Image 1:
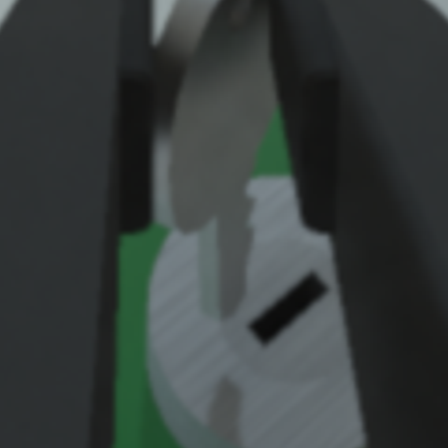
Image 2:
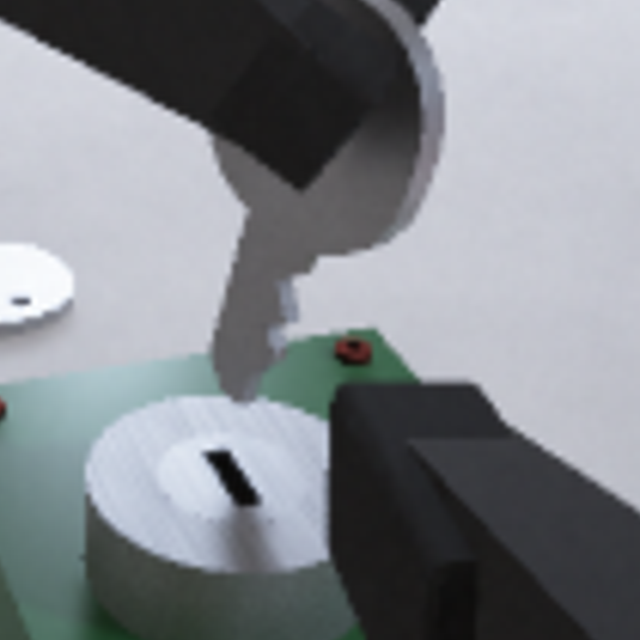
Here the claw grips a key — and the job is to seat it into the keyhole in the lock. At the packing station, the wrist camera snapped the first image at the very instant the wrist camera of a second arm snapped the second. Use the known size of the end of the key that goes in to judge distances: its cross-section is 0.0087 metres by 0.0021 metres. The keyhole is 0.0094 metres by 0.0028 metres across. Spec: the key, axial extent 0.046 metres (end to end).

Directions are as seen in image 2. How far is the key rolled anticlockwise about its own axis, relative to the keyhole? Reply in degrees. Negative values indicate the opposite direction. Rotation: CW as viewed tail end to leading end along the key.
22

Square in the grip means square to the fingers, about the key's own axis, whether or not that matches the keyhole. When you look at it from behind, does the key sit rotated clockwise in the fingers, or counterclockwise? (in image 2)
clockwise

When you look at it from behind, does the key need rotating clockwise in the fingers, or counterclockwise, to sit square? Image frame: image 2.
counterclockwise

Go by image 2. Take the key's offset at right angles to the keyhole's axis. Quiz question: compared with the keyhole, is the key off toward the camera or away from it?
Away from it
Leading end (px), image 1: [230, 300]
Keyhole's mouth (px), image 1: [288, 308]
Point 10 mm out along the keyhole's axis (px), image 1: [297, 263]
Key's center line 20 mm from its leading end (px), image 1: [227, 167]
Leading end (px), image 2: [238, 397]
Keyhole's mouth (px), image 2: [231, 477]
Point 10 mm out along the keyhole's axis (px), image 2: [236, 392]
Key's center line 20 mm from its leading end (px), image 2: [286, 227]
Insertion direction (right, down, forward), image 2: [0.01, 0.92, 0.40]
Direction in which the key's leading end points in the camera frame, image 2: [-0.17, 0.90, 0.41]
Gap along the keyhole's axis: 0.0051 m
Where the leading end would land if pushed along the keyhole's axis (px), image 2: [235, 439]
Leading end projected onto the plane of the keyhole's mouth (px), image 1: [228, 322]
